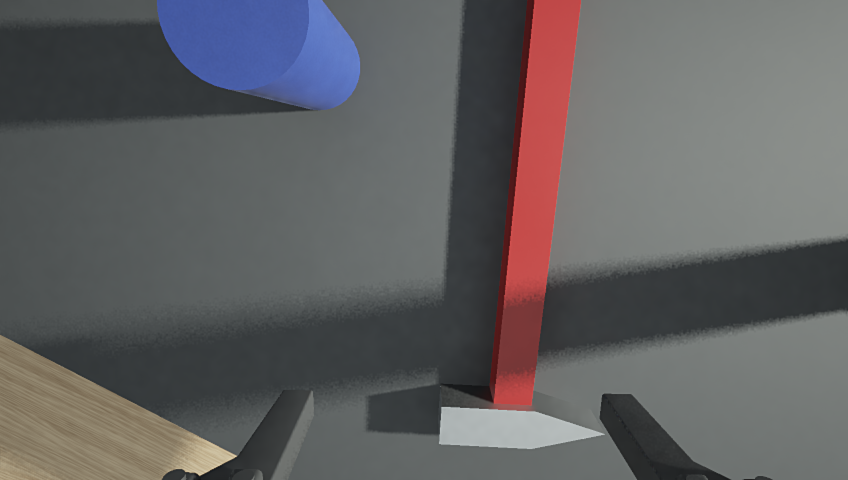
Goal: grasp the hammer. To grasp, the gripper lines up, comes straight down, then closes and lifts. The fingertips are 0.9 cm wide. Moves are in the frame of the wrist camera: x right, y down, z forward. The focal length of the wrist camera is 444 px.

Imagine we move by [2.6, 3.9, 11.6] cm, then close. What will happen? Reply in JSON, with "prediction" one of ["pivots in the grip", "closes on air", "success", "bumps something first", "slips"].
{"prediction": "success"}

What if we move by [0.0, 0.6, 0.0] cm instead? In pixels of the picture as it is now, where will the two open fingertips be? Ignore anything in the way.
[313, 423] and [600, 426]

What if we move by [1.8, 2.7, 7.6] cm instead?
[390, 402] and [575, 404]

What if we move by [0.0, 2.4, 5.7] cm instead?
[346, 410] and [548, 413]

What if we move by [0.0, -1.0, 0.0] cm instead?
[313, 370] and [600, 373]
